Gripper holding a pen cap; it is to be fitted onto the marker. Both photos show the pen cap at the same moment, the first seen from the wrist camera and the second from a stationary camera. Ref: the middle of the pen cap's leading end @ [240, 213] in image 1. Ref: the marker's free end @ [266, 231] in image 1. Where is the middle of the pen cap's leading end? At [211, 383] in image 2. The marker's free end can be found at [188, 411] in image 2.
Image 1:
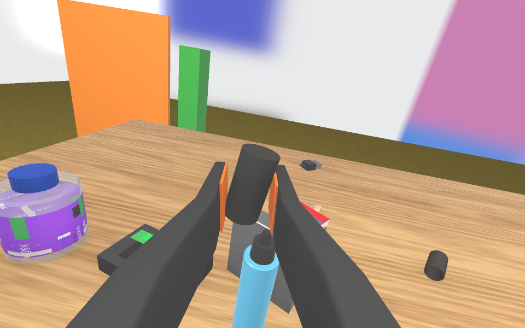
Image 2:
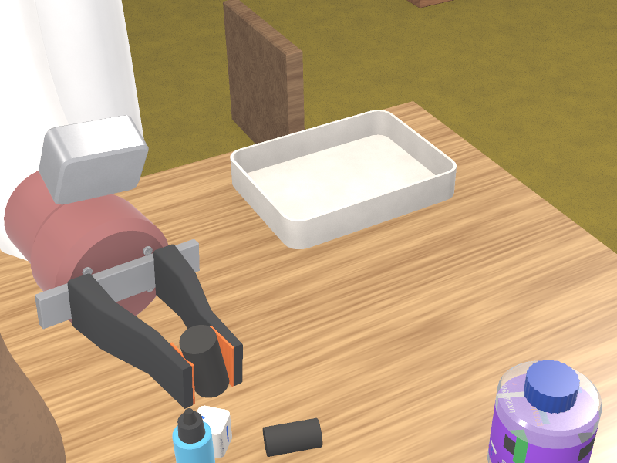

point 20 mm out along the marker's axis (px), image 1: [274, 196]
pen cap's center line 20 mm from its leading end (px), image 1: [253, 176]
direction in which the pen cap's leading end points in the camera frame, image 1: [-0.30, 0.89, 0.35]
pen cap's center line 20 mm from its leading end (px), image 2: [203, 356]
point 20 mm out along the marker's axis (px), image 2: [184, 380]
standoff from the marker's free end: 9 mm
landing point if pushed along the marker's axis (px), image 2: [213, 397]
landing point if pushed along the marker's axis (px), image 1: [238, 229]
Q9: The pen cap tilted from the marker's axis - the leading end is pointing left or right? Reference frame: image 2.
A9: right
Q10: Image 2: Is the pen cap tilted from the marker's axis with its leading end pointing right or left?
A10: right
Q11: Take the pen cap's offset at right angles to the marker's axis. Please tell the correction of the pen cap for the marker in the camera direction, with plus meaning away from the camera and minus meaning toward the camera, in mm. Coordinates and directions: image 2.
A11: -7 mm
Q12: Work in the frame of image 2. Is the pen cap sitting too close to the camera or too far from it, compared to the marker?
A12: Too far
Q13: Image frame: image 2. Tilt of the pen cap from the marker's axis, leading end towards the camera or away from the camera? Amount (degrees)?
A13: 5 degrees away
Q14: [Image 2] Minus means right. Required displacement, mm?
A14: 12 mm
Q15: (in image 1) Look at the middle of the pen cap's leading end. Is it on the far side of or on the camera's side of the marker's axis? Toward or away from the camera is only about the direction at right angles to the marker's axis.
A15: camera's side
